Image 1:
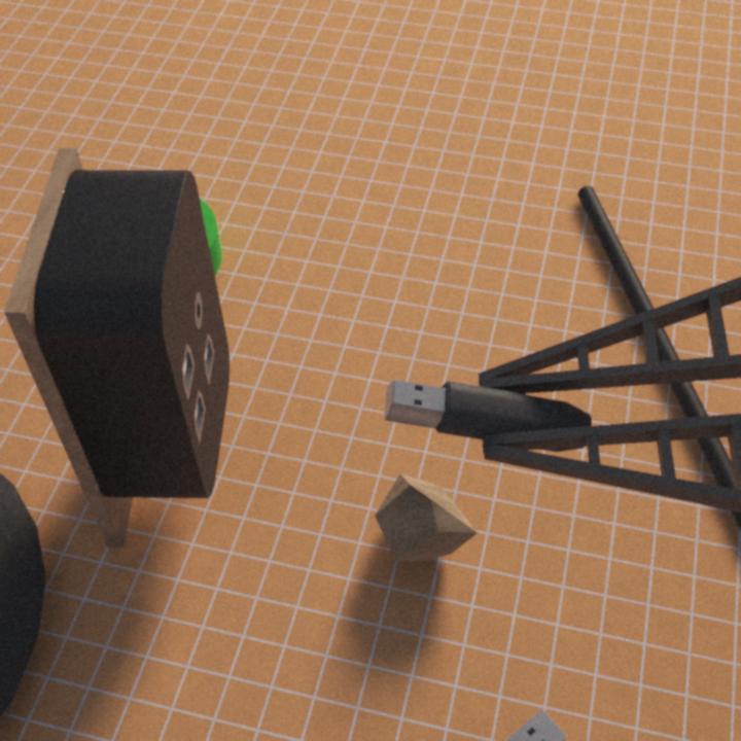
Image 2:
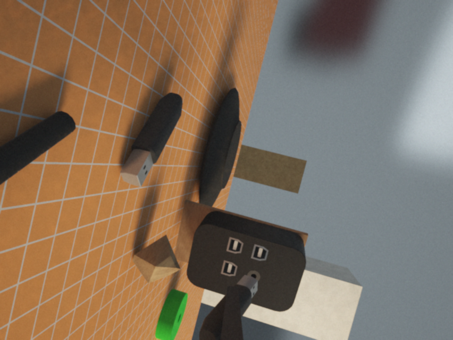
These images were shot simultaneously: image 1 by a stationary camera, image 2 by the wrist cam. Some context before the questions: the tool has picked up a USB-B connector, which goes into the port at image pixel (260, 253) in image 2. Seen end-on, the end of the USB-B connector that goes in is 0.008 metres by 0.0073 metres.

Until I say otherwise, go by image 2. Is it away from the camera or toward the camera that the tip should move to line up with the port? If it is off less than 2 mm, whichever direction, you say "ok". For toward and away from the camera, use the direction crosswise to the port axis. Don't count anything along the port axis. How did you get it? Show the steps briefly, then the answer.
Image 2: tip at (251, 283), port at (260, 253)
Image 1: tip at (389, 397), port at (187, 369)
Let g be the gap along the axis, d the offset away from image 2's camera, and s the offset to the right in image 2
s ≈ -1.8 mm
In image 2 it looks 15.8 mm out along the axis: 0.46 g + 0.89 d + 0.01 s = 15.8
In image 1 it looks 43.8 mm out along the axis: 0.98 g + 0.12 d - 0.17 s = 43.8
Solving: g = 45.1 mm, d = -5.5 mm
Answer: away
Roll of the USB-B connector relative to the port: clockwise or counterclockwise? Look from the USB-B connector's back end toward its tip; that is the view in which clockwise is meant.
counterclockwise
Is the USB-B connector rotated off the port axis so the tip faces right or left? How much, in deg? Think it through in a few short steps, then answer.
Tip at (251, 283)
30 mm back along its center line: (225, 315)
If it were straight, that would be at (243, 322)
The difference has a component of 18.6 px left
At about 2.34 px/mm, that's 18.6 / 2.34 = 7.9 mm
Its back end leans asin(7.9 / 30) = 15° that way, so its tip points right
Answer: right, 15 degrees
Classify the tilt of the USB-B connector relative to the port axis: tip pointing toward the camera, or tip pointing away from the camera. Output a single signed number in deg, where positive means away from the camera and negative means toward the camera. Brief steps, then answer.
Tip at (251, 283)
30 mm back along its center line: (225, 315)
If it were straight, that would be at (243, 322)
The difference has a component of 0.7 px toward the camera
At about 1.98 px/mm, that's 0.7 / 1.98 = 0.4 mm
Its back end leans asin(0.4 / 30) = 1° that way, so its tip points away from the camera
Answer: 1
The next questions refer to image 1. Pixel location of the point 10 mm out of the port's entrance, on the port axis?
(232, 370)
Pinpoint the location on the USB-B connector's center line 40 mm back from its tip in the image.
(558, 426)
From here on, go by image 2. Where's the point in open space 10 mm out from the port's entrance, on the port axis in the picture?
(258, 260)
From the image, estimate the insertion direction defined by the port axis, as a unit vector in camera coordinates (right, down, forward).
[0.19, -0.23, 0.96]
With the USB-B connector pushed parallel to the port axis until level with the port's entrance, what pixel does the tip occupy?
(258, 244)
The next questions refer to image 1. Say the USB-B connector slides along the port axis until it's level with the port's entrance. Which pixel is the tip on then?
(185, 395)
